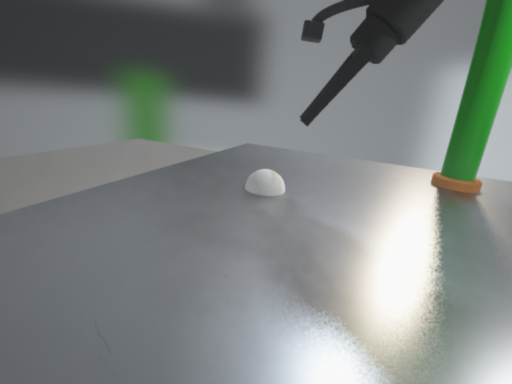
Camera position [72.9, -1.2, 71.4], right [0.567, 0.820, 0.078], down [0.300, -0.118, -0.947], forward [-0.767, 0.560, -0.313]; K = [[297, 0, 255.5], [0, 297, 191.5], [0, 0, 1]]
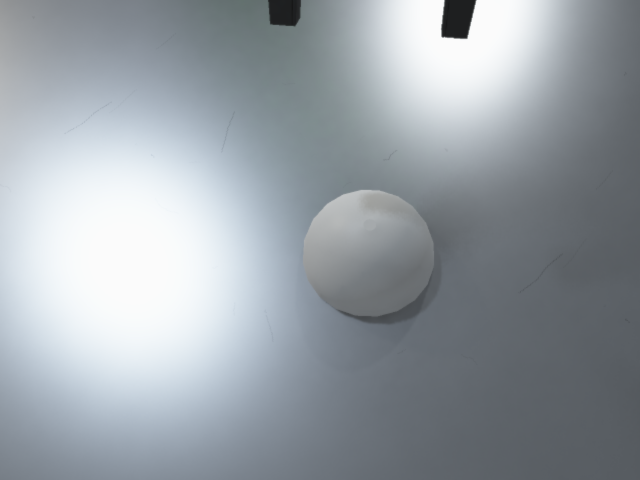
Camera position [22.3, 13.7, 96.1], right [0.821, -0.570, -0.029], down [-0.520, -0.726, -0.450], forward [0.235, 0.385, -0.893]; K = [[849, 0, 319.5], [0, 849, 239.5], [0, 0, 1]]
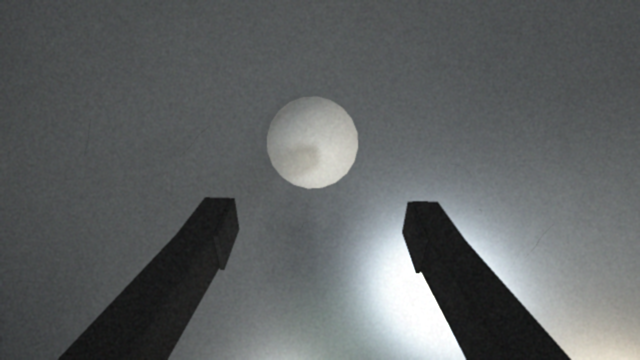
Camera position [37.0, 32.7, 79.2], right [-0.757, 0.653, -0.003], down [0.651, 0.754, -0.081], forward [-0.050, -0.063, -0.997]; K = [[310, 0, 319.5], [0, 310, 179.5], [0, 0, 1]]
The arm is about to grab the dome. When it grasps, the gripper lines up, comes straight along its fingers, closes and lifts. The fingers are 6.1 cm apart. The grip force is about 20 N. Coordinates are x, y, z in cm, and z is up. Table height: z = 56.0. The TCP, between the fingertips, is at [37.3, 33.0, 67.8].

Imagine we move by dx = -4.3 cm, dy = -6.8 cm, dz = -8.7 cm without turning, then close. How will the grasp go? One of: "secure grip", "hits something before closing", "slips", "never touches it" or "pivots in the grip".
never touches it
